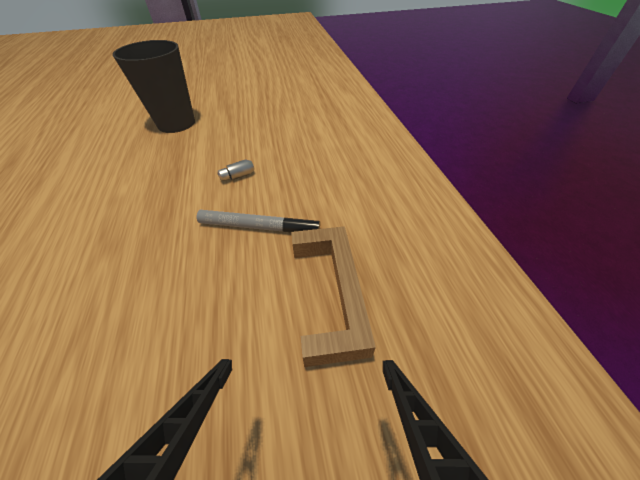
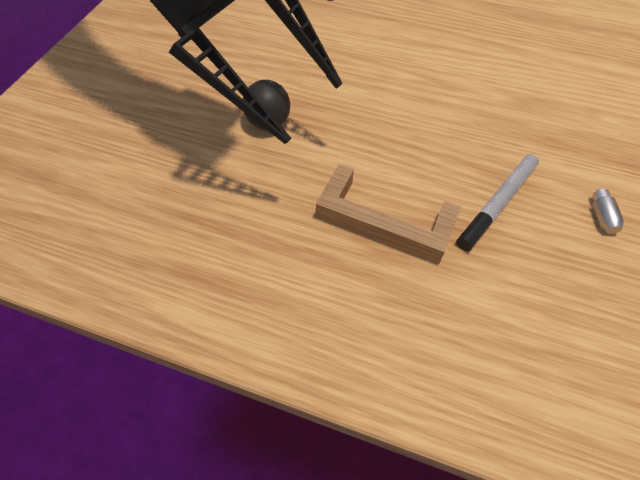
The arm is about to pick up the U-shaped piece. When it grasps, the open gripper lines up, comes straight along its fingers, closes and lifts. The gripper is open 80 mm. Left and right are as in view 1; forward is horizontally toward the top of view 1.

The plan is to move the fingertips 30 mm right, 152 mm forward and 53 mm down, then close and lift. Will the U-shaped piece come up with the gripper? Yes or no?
No
